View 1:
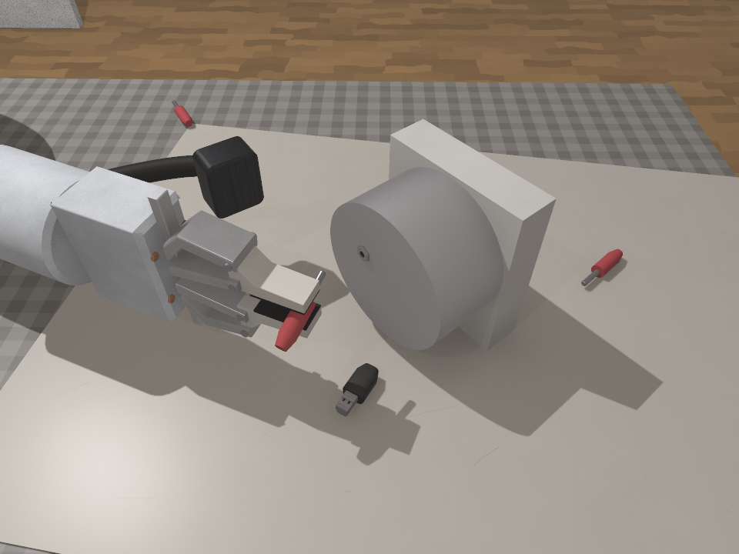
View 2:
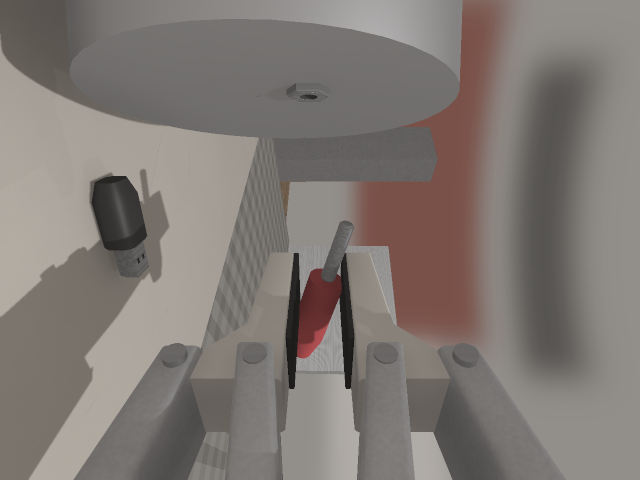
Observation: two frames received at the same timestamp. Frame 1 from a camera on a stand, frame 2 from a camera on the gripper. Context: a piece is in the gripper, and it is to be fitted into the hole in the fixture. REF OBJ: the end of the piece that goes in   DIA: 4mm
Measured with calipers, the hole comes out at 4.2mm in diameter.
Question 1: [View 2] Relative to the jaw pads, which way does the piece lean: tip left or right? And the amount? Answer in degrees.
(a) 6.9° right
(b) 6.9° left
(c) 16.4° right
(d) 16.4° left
c

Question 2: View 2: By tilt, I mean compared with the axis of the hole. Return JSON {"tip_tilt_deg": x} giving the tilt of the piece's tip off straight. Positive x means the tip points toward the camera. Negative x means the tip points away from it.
{"tip_tilt_deg": 23.5}

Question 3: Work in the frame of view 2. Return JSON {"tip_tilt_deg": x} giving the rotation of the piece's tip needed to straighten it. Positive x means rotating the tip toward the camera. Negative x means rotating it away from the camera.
{"tip_tilt_deg": -23.5}

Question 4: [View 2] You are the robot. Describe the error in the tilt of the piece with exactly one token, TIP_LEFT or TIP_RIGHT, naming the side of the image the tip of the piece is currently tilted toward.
TIP_RIGHT

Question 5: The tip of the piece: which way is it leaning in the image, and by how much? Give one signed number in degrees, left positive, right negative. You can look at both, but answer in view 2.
-16.9°

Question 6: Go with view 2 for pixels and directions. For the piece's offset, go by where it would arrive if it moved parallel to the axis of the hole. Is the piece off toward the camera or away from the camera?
away from the camera

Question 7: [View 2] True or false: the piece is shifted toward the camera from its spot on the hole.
False
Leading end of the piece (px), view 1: (323, 271)
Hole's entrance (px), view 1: (362, 254)
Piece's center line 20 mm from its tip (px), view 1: (305, 303)
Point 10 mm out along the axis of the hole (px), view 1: (348, 262)
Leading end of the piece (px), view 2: (347, 223)
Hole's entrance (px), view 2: (308, 97)
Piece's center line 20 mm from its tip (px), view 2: (324, 284)
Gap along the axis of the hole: 30 mm
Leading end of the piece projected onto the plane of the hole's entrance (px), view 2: (348, 101)
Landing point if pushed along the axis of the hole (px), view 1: (366, 246)
